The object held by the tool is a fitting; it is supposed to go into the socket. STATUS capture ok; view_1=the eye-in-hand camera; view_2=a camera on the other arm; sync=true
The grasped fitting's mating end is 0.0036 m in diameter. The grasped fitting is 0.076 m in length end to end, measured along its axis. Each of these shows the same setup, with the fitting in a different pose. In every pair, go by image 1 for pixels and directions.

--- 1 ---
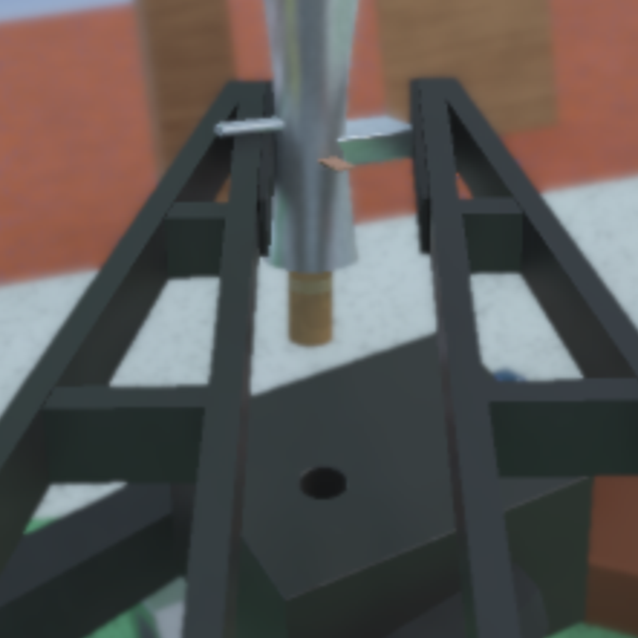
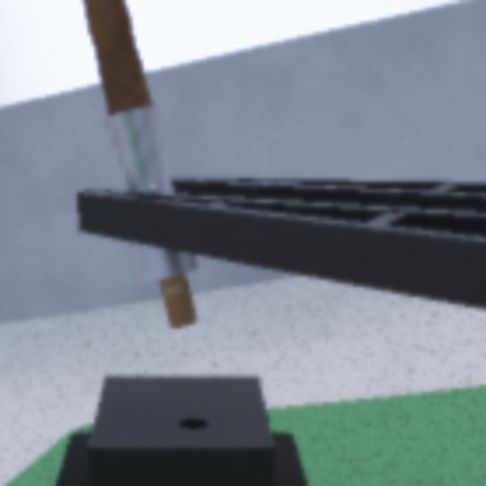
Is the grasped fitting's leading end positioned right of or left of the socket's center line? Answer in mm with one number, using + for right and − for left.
-1
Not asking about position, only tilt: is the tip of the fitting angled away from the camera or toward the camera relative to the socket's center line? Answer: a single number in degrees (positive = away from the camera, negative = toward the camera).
-16
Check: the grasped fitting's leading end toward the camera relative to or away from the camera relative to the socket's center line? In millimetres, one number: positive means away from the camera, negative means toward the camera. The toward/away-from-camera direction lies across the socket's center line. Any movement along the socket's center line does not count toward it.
1
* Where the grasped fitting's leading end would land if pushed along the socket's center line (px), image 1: (314, 473)

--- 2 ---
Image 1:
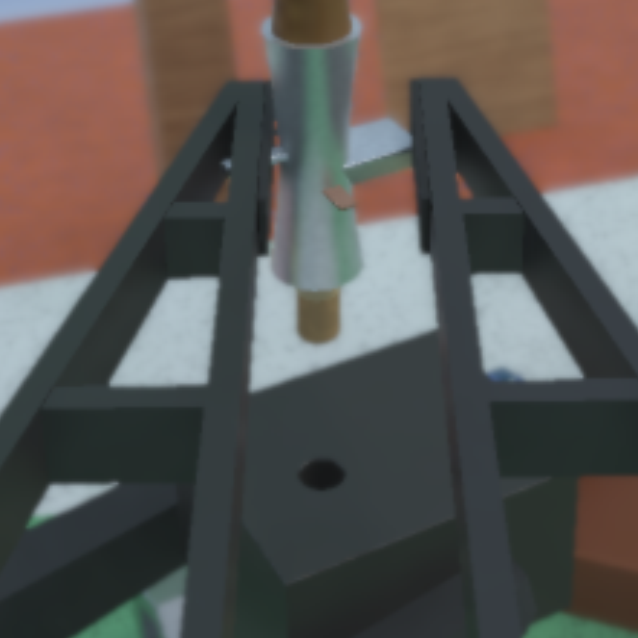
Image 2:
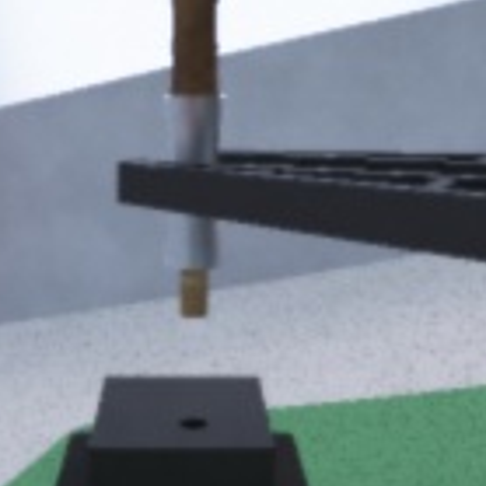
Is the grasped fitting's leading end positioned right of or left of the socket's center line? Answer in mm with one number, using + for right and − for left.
0
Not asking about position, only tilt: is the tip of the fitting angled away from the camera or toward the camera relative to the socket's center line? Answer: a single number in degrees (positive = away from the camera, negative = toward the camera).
0
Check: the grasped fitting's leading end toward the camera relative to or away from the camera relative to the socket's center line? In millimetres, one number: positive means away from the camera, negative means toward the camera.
0
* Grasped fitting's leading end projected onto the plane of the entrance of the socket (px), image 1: (321, 473)

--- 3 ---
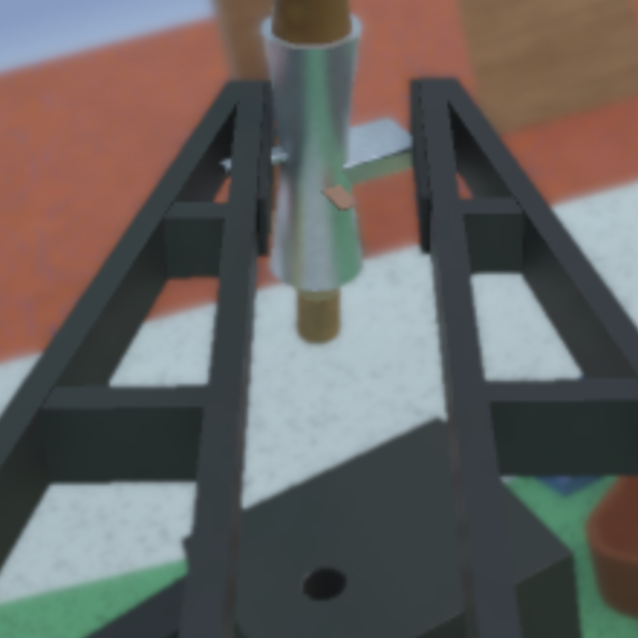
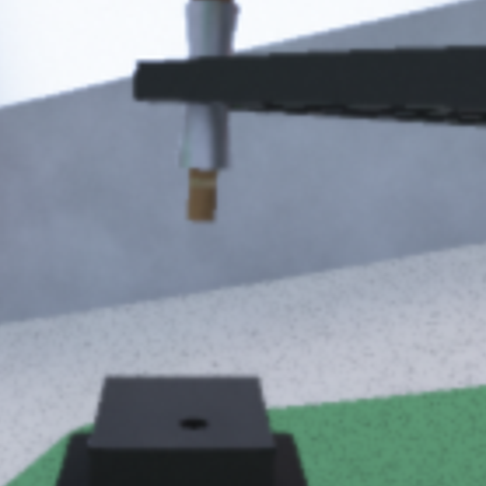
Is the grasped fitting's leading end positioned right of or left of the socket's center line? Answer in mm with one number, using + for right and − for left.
3
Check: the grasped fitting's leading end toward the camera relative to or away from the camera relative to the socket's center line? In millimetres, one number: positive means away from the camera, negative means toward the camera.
0
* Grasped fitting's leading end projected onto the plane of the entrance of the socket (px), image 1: (360, 572)

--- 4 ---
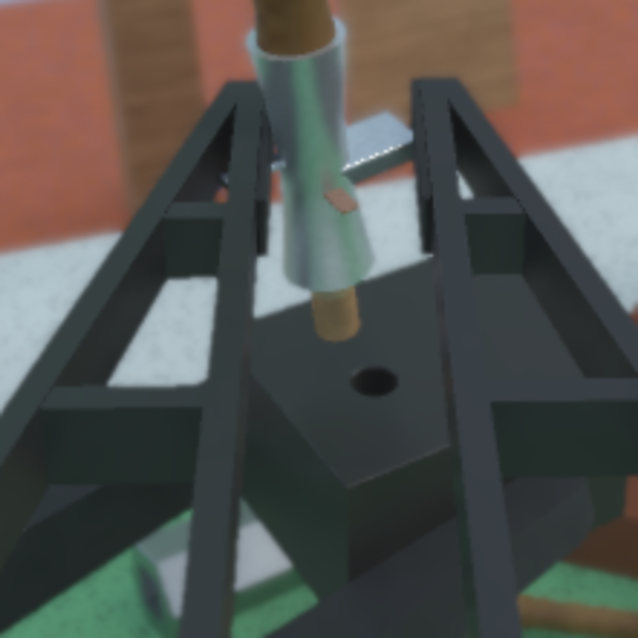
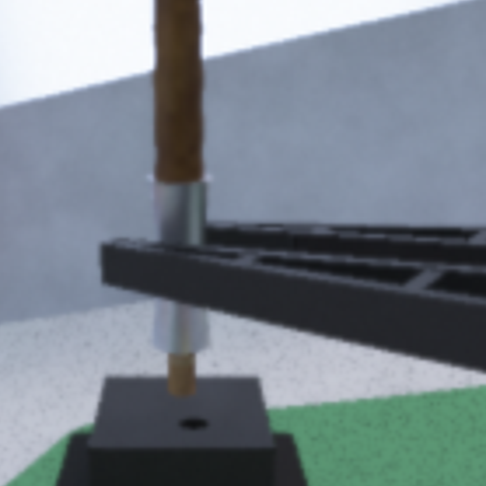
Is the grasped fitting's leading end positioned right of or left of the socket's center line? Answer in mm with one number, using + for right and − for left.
-3
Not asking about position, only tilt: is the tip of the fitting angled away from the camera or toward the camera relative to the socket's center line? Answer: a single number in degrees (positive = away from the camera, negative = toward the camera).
3
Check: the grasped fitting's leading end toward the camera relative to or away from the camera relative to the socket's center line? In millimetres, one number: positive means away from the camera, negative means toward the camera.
0
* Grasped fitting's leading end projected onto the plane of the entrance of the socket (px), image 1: (338, 380)
